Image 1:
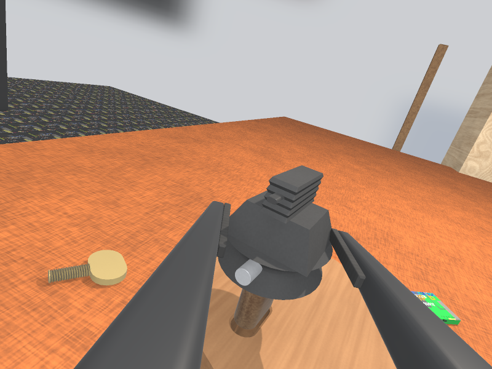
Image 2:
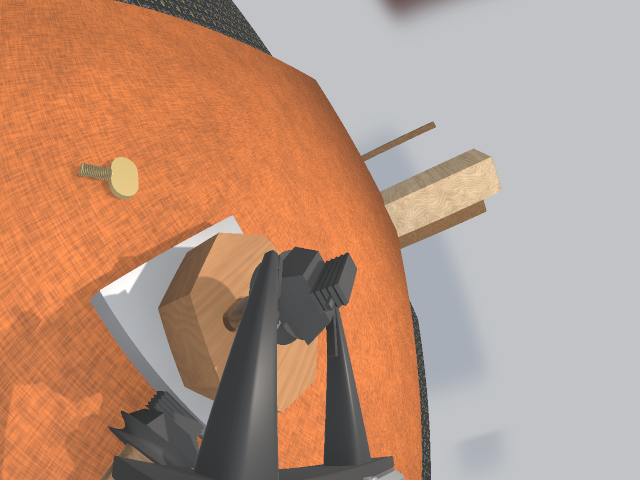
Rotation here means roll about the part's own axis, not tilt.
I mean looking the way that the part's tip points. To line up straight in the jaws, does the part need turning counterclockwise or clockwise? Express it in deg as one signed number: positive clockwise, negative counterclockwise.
-30

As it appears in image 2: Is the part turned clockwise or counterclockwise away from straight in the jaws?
clockwise

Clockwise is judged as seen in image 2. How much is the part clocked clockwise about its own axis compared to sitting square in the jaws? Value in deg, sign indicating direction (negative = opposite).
30

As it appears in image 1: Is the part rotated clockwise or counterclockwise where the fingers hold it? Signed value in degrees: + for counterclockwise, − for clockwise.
-30
